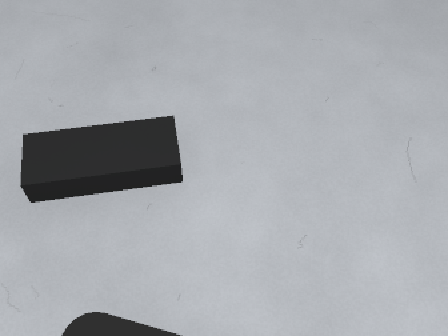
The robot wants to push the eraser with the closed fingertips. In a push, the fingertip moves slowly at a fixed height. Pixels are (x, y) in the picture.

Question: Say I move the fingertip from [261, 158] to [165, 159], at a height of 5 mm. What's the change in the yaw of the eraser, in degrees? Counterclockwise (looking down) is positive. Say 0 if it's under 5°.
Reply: 0
